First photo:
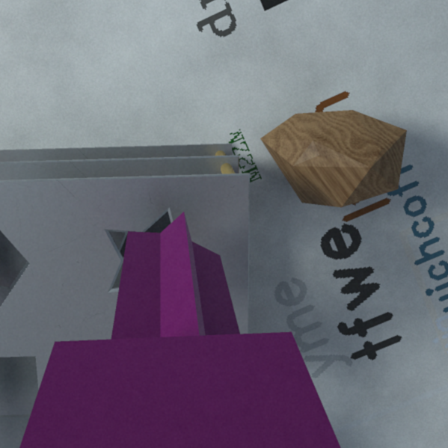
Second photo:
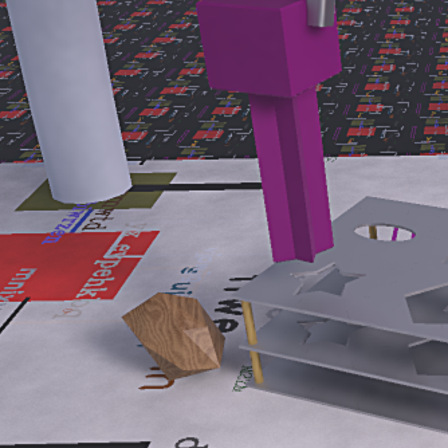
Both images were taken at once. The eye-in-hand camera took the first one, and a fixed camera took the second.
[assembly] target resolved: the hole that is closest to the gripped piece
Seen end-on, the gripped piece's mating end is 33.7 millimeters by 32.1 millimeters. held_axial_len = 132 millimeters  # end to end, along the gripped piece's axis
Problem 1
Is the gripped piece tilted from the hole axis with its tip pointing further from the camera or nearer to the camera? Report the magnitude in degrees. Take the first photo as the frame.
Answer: 0°
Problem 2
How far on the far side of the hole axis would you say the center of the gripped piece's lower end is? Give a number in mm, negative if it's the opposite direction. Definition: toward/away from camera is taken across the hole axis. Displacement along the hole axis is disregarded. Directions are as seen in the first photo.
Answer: -10.0
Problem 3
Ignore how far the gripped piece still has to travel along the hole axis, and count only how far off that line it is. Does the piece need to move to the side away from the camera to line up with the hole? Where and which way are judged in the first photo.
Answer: Yes
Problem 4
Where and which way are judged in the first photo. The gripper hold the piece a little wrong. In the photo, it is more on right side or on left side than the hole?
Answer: Right side
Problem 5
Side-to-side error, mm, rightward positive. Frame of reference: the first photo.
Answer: 6.4 mm
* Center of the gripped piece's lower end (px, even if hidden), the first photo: (169, 256)
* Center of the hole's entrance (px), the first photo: (152, 260)
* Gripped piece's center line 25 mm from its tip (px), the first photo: (171, 287)
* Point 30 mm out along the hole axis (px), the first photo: (151, 295)
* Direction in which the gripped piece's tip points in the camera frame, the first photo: [-0.01, -0.23, 0.97]
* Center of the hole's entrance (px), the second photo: (325, 279)
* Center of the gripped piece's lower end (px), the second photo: (300, 252)
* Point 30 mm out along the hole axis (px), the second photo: (319, 229)
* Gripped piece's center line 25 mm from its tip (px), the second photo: (294, 208)
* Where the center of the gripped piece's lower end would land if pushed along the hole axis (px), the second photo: (304, 285)
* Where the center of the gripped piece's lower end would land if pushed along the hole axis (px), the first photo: (169, 235)
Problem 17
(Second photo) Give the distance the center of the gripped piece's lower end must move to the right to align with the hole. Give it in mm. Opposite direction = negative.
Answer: 11.1
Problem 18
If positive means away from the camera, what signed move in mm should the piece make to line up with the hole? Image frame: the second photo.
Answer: +4.2 mm
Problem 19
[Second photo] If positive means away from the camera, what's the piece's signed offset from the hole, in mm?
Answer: -4.2 mm
